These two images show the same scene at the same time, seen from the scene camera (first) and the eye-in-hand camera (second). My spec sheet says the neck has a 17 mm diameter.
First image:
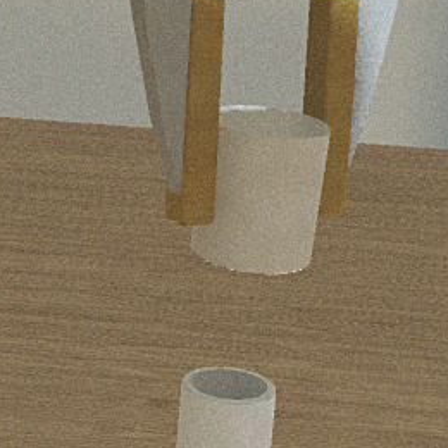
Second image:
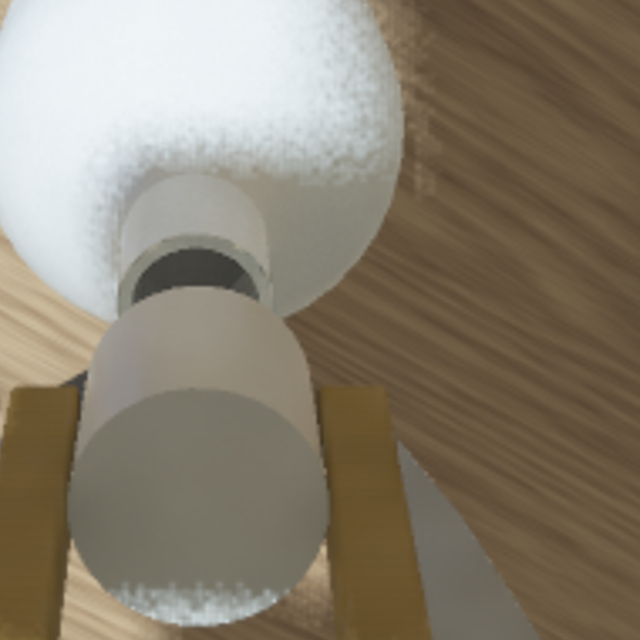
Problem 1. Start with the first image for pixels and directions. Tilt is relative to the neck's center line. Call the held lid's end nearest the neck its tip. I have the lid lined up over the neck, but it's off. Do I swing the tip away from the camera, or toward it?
Toward the camera.
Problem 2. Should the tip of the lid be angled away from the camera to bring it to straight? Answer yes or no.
no
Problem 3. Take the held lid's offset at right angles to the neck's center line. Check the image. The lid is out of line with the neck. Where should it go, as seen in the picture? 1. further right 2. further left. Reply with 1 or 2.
2
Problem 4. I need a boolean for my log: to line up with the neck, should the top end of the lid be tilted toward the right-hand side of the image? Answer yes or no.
no
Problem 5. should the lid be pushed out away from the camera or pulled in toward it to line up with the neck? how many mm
pushed out away from the camera, 2.7 mm
